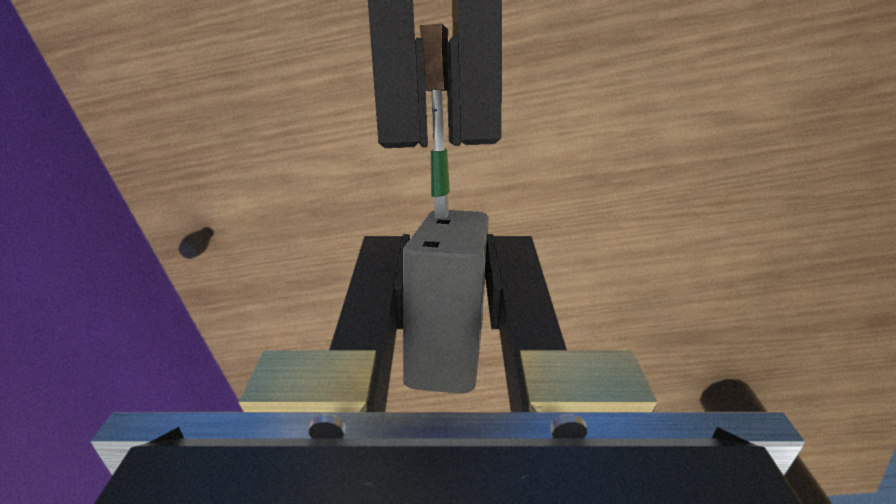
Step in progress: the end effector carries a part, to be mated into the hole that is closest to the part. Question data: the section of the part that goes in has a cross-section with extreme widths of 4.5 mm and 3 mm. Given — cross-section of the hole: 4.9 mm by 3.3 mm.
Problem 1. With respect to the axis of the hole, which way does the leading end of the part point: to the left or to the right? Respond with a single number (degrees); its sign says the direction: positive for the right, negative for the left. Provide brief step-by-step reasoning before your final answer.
Leading end at x=441, y=217
30 mm back along its center line: x=436, y=96
If it were straight, that would be at x=444, y=96
The difference has a component of 7.9 px to the left
At about 4.12 px/mm, that's 7.9 / 4.12 = 1.9 mm
Its back end leans asin(1.9 / 30) = 4° that way, so its leading end points to the right
So: 4
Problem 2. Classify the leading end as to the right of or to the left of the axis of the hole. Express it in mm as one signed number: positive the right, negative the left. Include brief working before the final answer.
Leading end at x=441, y=217, hole at x=443, y=221
Gap along the axis ≈ 1.0 mm
Pushed straight in, it lands at x=441, y=220
Its miss has a component of 2.0 px to the left
Scale that way ≈ 3.83 px/mm
Offset = 2.0 / 3.83 = 0.5 mm
So: -0.5
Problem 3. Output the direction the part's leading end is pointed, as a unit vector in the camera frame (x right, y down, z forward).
[0.03, 0.96, 0.29]
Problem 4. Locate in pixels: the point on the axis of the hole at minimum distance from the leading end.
x=443, y=218
